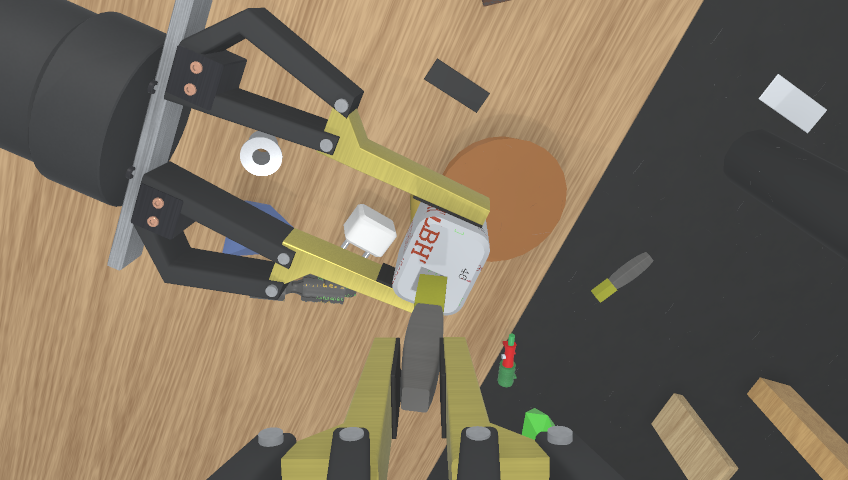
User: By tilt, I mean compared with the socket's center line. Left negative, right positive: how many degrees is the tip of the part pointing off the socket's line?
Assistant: 2°

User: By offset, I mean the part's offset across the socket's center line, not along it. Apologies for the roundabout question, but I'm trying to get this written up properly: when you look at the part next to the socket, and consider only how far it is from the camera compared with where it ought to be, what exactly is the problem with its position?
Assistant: It's too close to the camera

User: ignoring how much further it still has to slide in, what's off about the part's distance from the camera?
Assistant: it's too close

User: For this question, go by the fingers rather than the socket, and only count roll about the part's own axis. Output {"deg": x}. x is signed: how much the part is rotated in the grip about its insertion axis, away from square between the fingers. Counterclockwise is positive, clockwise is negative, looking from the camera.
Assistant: {"deg": -5}

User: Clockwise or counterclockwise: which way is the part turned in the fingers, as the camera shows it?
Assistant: clockwise

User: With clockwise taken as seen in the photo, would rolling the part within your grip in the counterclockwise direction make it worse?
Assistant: No

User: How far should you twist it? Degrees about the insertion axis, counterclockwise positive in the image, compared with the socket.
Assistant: -19

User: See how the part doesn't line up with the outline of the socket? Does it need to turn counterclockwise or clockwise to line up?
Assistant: clockwise

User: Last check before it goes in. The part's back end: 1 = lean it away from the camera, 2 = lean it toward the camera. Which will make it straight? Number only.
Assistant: 2

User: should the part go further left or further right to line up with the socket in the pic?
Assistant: further left

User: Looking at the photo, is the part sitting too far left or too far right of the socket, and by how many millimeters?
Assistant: Too far right, 1.5 mm

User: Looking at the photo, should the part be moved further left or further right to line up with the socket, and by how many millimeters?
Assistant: Further left, 1.5 mm
